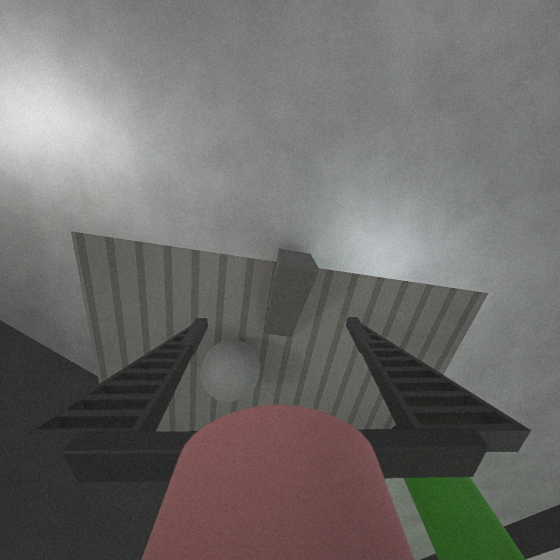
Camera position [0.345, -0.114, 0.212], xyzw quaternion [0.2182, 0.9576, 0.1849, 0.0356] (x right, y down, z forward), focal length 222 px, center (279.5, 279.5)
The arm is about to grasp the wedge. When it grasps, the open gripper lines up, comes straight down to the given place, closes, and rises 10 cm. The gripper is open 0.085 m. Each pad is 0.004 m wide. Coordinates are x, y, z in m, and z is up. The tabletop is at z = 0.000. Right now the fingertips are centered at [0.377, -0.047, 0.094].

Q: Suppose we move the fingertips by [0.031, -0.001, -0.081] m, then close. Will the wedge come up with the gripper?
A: No.

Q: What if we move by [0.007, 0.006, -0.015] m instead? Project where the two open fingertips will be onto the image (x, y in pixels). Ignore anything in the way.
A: [210, 321] and [333, 321]

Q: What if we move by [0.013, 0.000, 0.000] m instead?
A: [189, 330] and [326, 329]

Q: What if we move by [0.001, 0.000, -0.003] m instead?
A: [208, 320] and [343, 319]

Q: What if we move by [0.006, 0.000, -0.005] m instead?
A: [202, 321] and [335, 321]

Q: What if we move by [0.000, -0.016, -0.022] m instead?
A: [204, 286] and [329, 286]

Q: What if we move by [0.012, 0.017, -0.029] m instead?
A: [217, 324] and [327, 324]

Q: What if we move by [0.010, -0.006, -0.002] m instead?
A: [190, 319] and [327, 318]

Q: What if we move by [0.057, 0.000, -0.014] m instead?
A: [145, 341] and [265, 341]
